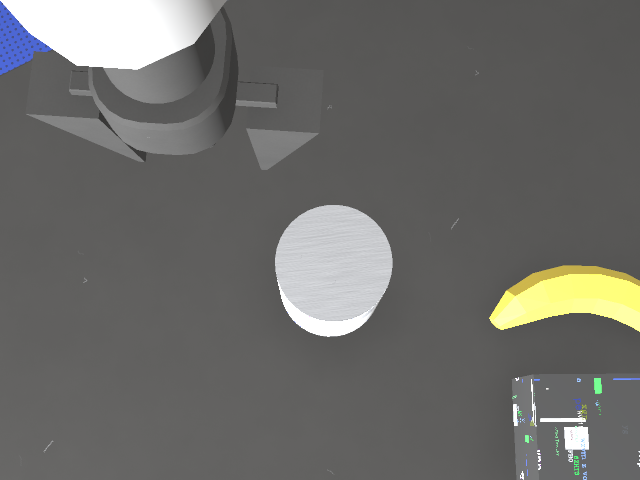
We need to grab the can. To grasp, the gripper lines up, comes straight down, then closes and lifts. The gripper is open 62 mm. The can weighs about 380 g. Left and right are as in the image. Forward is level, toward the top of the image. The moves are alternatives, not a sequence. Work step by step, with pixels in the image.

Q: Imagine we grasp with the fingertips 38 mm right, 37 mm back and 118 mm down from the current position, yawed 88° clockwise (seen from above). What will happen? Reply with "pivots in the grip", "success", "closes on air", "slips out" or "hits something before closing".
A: Open fingertips: [278, 313] and [282, 219]
Their height above the table: 88 mm
Way in: clear.
The fingers overlap it by 22 mm from their tips.
They meet a corner or a slope.
That's too steep for friction to hold.
Answer: slips out

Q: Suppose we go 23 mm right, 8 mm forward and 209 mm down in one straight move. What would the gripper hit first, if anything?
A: Path of the gripper's tip: [203, 161] to [265, 227]
Height above the table: 206 mm to -3 mm
After 133 mm, a finger hits the can at [310, 209].
Answer: The can

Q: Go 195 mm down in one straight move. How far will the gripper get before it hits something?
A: Path of the gripper's tip: [203, 161] to [233, 234]
Height above the table: 206 mm to 11 mm
After 147 mm, a finger hits the can at [293, 220].
Answer: About 147 mm
